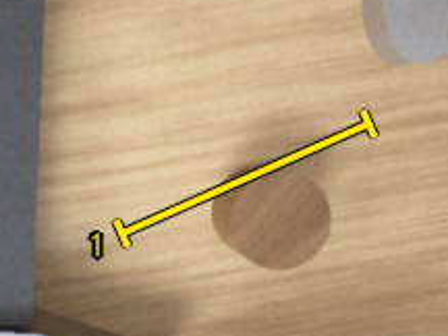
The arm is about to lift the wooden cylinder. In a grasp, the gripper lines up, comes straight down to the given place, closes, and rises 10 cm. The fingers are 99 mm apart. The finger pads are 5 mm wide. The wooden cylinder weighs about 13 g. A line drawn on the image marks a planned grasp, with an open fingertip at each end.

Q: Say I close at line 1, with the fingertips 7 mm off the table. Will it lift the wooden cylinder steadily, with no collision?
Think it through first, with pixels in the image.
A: Open fingertips: [122, 233] and [368, 123]
Way in: clear.
The fingers overlap it by 15 mm from their tips.
They meet a corner or a slope.
That's too steep for friction to hold.
Answer: No
